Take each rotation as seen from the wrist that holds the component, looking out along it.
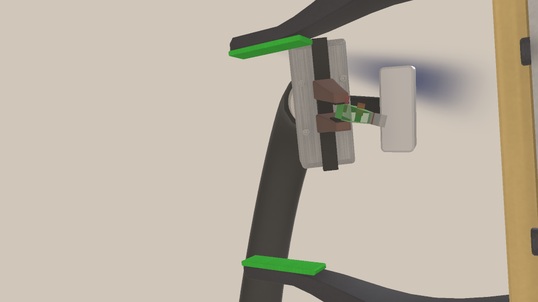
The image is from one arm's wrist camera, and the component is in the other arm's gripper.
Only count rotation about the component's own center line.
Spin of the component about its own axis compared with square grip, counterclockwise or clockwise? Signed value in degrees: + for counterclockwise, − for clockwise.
18

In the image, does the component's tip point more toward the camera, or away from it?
toward

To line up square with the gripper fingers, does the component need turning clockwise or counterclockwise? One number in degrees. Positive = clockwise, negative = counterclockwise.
18
